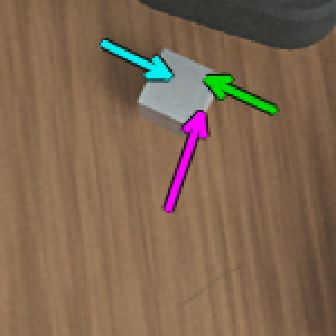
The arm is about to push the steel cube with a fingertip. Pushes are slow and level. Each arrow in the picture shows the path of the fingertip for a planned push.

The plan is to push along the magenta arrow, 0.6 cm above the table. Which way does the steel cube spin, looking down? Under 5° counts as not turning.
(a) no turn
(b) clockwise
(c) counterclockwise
c
